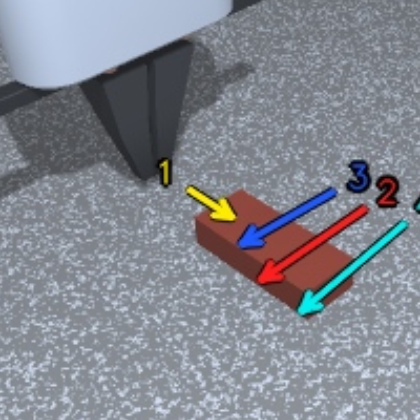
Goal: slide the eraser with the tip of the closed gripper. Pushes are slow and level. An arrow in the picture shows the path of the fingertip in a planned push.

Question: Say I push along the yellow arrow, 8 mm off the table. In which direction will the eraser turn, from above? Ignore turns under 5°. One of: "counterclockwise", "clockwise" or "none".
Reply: none
